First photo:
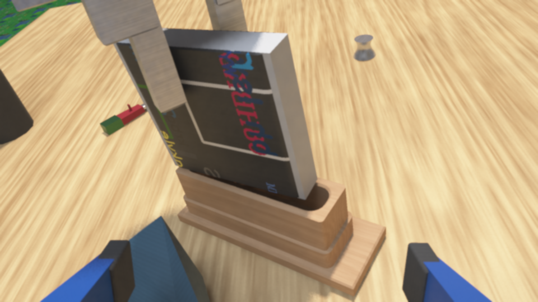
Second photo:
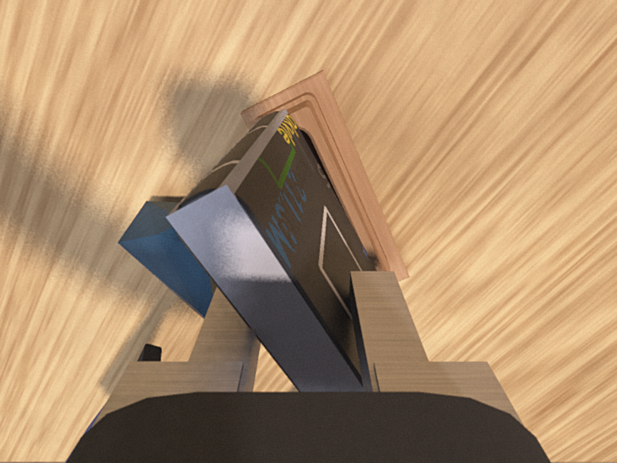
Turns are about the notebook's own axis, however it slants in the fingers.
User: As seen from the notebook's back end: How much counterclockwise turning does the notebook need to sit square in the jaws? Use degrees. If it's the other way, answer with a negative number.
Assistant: -29
